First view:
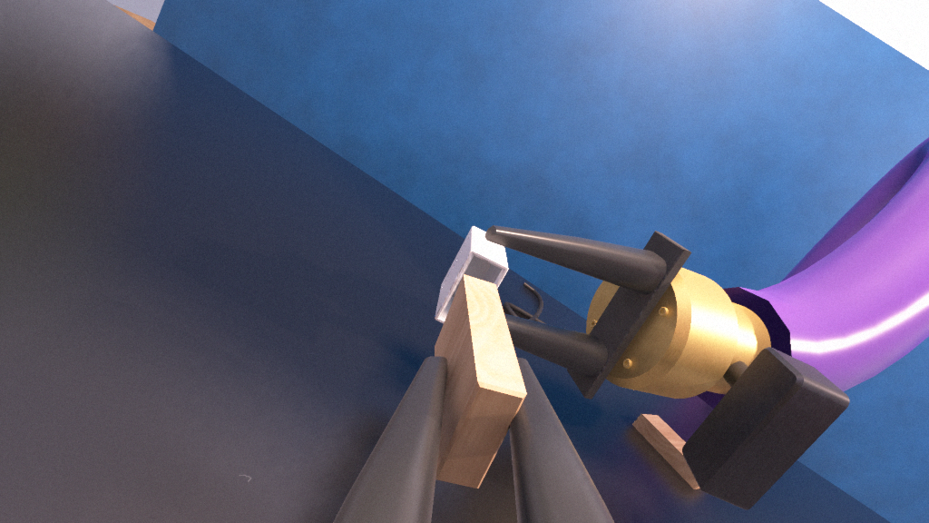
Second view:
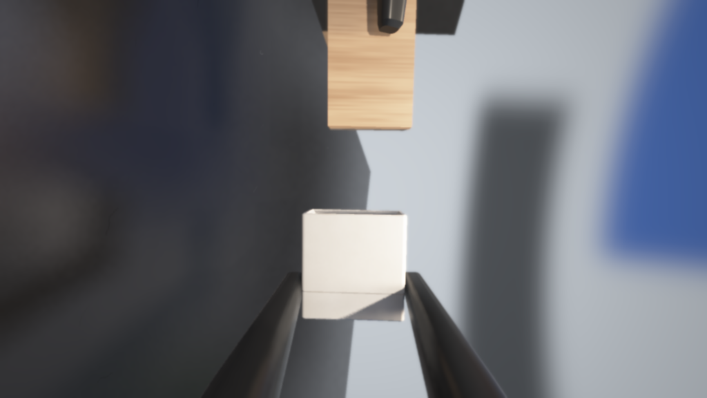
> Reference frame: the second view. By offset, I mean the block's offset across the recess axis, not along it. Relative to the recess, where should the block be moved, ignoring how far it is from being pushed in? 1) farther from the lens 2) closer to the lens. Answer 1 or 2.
2

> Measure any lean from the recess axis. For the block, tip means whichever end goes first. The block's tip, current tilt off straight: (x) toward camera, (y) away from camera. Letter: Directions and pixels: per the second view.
y

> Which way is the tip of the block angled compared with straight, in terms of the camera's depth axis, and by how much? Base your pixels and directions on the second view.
Away from the camera, 6°

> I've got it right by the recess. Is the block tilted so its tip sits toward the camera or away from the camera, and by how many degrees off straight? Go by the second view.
Tip away from the camera, 6°

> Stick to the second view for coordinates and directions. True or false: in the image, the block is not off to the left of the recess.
True

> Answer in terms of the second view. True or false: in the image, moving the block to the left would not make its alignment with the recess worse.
True

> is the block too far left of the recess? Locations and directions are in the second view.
no
